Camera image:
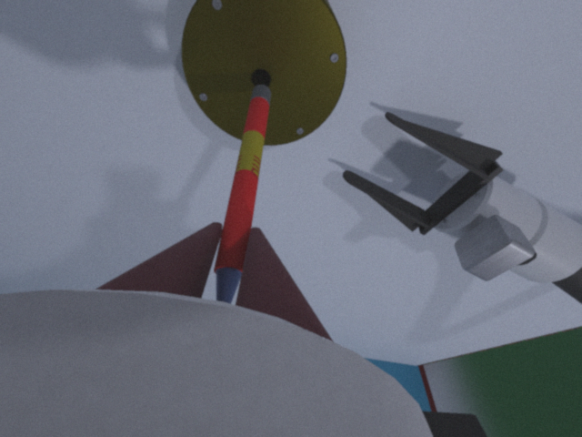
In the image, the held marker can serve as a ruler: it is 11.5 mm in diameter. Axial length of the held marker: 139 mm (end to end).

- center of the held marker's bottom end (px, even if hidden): (261, 92)
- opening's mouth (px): (261, 79)
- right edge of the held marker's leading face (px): (269, 94)
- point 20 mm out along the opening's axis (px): (259, 94)
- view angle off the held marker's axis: 32 degrees
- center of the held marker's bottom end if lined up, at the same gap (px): (259, 88)
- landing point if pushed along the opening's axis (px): (262, 83)
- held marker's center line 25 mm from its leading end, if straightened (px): (259, 112)
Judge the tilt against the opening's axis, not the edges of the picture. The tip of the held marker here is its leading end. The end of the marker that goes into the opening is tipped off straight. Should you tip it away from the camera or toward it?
away
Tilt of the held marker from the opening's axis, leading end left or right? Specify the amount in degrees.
2 degrees right
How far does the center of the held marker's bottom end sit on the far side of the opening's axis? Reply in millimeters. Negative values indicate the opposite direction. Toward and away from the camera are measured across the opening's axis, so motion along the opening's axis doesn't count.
2.2
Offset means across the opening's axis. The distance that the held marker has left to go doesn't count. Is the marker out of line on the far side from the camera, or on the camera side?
On the far side from the camera, 2.2 mm.
